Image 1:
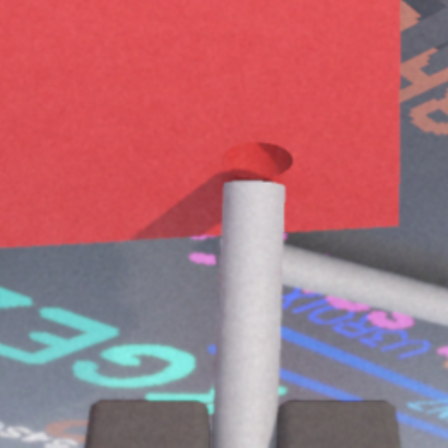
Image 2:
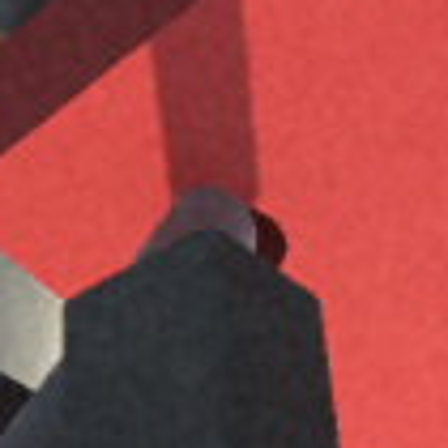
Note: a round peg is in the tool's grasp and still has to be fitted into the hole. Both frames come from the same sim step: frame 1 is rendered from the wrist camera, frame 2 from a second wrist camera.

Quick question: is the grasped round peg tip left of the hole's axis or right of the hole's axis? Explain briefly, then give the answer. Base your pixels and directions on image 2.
Tip at (212, 228), hole at (235, 242)
Gap along the axis ≈ 1.2 mm
Pushed straight in, it lands at (213, 215)
Its miss has a component of 25.1 px left
Scale that way ≈ 15.05 px/mm
Offset = 25.1 / 15.05 = 1.7 mm
So: left
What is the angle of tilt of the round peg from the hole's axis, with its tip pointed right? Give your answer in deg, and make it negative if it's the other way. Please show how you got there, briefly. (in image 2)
Tip at (212, 228)
10 mm back along its center line: (165, 300)
If it were straight, that would be at (196, 348)
The difference has a component of 36.6 px left
At about 16.64 px/mm, that's 36.6 / 16.64 = 2.2 mm
Its tail end leans asin(2.2 / 10) = 13° that way, so its tip points right
So: +13
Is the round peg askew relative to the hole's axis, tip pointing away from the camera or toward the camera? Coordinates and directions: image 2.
away
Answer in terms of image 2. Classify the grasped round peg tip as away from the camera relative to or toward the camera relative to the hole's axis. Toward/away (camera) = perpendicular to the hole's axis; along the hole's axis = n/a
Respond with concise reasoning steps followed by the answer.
Image 2: tip at (212, 228), hole at (235, 242)
Image 1: tip at (254, 185), hole at (257, 161)
Let g be the gap along the axis, d the offset away from image 2's camera, and s the offset to the right in image 2
s ≈ -1.7 mm
In image 2 it looks -0.6 mm out along the axis: 0.7 g + 0.71 d + 0.01 s = -0.6
In image 1 it looks 2.4 mm out along the axis: 0.86 g - 0.36 d - 0.36 s = 2.4
Solving: g = 1.2 mm, d = -2.0 mm
So: toward
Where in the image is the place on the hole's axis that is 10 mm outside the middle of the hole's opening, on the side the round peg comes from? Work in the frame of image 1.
(257, 257)
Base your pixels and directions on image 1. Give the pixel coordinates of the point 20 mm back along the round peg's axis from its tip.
(245, 404)
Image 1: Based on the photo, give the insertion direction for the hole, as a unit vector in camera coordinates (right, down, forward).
[0.00, -0.79, 0.62]
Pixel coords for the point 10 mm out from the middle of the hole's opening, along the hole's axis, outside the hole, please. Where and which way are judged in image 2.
(222, 362)
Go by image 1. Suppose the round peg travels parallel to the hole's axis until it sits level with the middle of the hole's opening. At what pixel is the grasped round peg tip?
(254, 174)
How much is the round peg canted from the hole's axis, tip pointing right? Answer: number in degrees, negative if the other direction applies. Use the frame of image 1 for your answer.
+3
